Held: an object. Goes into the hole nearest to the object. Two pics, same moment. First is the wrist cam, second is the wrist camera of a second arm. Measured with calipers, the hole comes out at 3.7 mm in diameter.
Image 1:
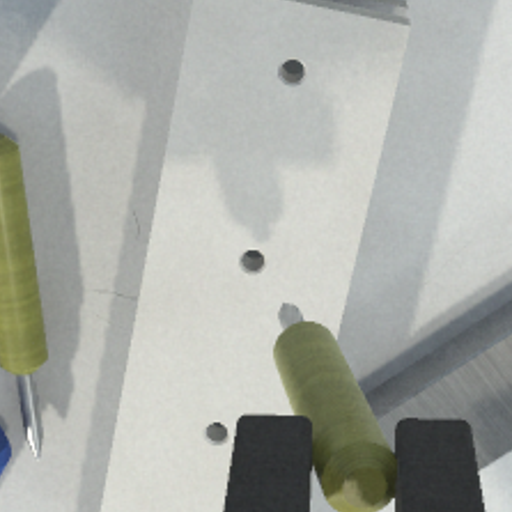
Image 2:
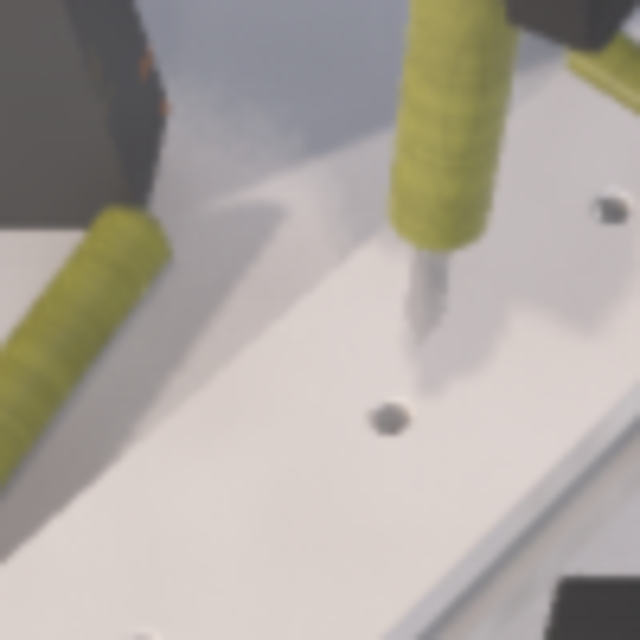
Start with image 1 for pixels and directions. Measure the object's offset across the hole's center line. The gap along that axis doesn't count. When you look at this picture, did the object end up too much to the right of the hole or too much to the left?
right
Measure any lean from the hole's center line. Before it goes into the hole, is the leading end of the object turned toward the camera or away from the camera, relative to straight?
away
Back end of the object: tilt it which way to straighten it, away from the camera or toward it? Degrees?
Away from the camera, 7°
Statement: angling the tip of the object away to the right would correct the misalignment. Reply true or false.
true
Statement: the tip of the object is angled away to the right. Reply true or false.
false
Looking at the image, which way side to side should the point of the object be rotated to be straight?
Right
